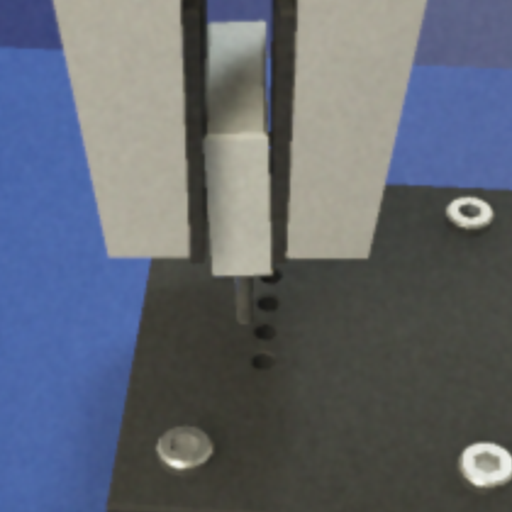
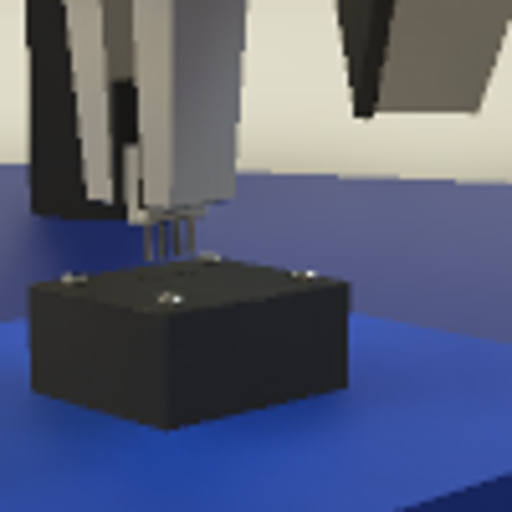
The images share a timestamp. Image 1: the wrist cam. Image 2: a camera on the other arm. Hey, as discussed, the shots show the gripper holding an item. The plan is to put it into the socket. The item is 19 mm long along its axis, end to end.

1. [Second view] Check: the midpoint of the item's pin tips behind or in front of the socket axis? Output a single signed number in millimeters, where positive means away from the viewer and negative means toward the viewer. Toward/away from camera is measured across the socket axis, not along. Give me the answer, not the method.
2.8
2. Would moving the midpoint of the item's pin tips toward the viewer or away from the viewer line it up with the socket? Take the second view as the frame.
Toward
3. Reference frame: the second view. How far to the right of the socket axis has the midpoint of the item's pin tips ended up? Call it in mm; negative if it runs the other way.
0.0
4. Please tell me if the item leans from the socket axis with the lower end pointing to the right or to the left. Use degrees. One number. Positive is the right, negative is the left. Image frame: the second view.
1.8
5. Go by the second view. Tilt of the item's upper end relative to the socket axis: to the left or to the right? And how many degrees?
1.8° left
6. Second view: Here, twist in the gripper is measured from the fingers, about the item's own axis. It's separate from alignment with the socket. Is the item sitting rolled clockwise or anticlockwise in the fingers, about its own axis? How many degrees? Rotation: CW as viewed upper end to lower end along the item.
0.0°
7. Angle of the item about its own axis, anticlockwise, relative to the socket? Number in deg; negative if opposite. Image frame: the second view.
4.1
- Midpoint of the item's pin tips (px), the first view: [245, 275]
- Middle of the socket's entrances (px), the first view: [266, 316]
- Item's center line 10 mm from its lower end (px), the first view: [240, 180]
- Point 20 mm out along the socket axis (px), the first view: [273, 117]
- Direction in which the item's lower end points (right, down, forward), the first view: [0.05, 0.65, 0.75]
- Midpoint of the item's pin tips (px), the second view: [169, 257]
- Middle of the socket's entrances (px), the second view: [169, 276]
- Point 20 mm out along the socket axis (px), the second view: [169, 157]
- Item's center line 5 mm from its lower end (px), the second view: [168, 228]
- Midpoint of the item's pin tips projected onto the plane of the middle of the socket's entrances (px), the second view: [169, 273]
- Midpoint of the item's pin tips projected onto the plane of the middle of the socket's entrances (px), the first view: [244, 300]
